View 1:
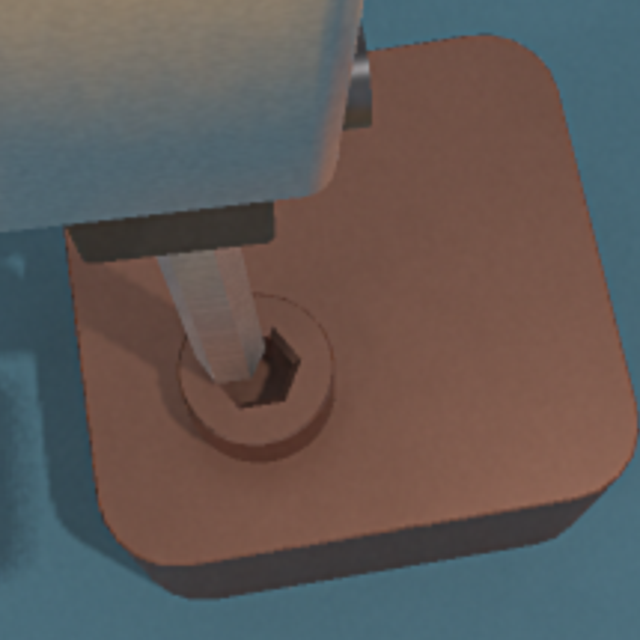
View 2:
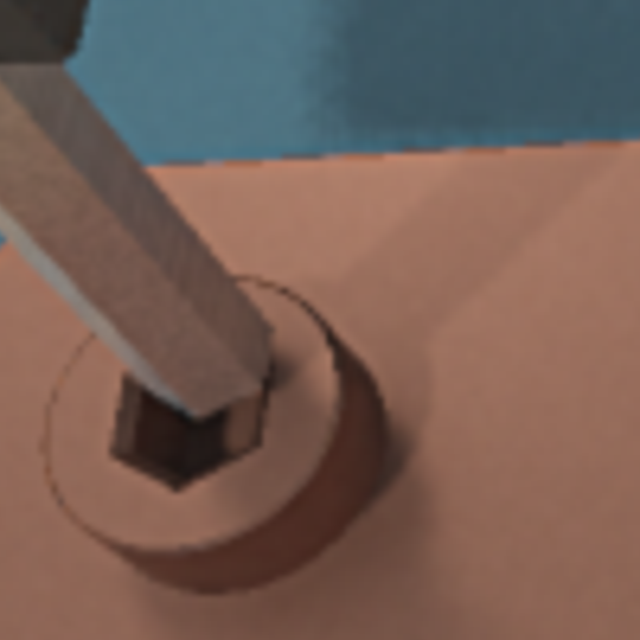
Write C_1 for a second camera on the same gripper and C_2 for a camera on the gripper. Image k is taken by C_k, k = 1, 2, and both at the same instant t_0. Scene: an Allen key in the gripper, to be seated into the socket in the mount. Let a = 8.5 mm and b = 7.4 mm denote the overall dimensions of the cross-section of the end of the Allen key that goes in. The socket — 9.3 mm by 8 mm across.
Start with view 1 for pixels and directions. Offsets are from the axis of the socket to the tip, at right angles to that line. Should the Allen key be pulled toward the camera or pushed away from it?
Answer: pulled

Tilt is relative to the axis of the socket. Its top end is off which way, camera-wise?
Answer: Away from the camera.

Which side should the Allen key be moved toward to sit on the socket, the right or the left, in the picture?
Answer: right

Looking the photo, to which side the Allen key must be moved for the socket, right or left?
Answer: Right

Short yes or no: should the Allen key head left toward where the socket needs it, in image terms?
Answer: No

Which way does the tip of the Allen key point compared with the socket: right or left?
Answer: Right

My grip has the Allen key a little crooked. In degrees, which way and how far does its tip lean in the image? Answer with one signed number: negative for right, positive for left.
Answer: -2°

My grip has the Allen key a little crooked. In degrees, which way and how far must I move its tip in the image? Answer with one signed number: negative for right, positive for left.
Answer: 2°
